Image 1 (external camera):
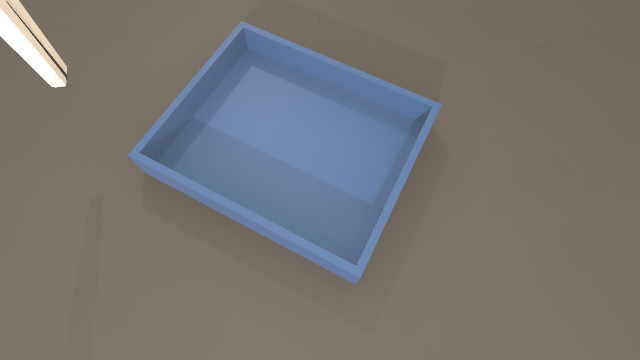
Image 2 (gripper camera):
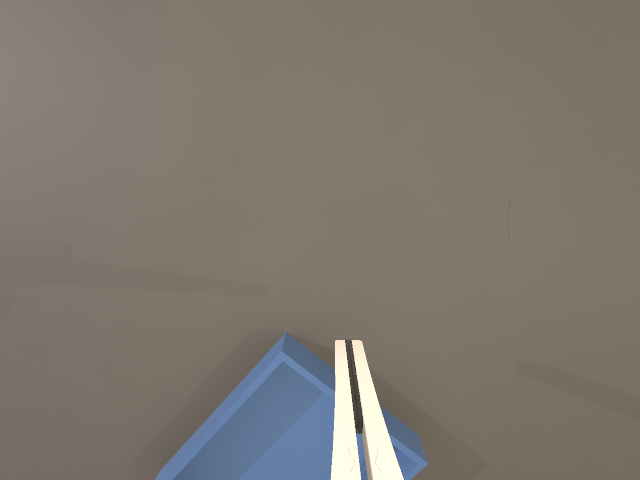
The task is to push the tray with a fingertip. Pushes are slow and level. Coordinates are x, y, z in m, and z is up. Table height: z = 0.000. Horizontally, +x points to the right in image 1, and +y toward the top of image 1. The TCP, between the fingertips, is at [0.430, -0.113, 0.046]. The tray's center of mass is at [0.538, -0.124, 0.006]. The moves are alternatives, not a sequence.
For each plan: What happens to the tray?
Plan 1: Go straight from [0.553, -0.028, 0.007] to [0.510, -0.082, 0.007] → It slides, and turns counterclockwise by about 20° (seen from above).
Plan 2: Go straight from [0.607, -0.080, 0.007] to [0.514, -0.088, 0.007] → It slides, and turns counterclockwise by about 20° (seen from above).
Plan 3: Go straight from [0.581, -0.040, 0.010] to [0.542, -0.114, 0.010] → It slides along with almost no turn.
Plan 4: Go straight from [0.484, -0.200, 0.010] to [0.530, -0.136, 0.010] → It slides along with almost no turn.
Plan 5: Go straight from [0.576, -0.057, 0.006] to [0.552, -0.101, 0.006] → It slides along with almost no turn.
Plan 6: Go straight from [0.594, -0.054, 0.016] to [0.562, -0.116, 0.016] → It slides, and turns clockwise by about 15° (seen from above).
